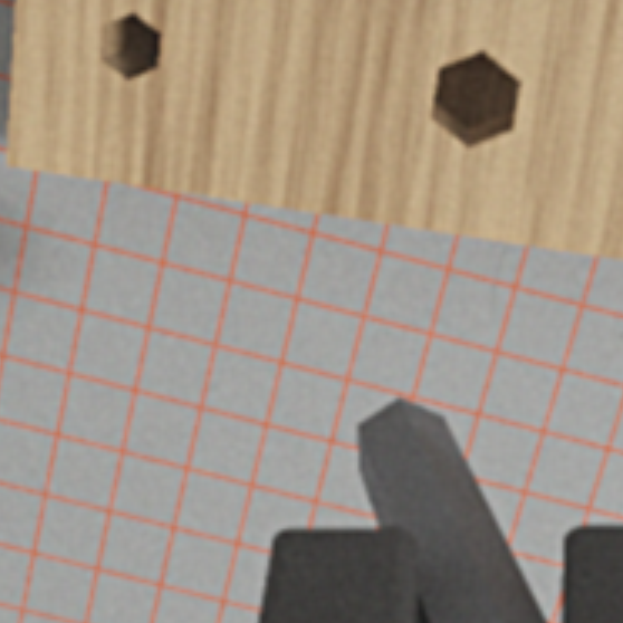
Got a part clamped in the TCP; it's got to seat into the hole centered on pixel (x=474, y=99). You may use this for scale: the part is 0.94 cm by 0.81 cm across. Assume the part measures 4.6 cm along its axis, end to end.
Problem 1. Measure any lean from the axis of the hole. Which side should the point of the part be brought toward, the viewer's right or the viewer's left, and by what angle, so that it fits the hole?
The viewer's right, 13°
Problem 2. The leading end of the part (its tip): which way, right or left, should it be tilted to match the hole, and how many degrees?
Right, 13°
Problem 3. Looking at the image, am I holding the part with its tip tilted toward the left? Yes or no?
Yes
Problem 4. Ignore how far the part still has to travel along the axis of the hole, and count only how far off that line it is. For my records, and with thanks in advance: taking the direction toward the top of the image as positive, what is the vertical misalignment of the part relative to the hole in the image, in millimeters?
-25.8 mm
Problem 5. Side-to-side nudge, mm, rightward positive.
6.2 mm
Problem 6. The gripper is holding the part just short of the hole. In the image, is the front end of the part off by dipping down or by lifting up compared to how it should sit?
up
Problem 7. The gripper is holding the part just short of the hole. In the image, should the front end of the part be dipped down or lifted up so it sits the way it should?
down
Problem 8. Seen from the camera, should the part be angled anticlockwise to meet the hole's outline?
No
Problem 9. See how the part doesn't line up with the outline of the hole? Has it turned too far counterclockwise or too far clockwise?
counterclockwise
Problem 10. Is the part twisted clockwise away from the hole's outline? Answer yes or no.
No
